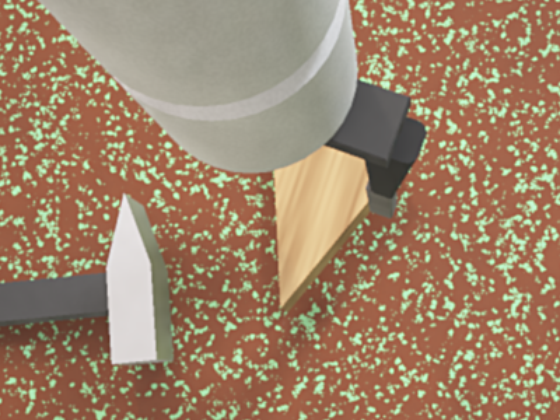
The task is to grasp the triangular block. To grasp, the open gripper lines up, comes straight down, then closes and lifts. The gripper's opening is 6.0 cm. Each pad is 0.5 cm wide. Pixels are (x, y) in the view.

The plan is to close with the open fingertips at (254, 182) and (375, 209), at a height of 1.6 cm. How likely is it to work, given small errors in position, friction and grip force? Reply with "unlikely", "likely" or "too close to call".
too close to call
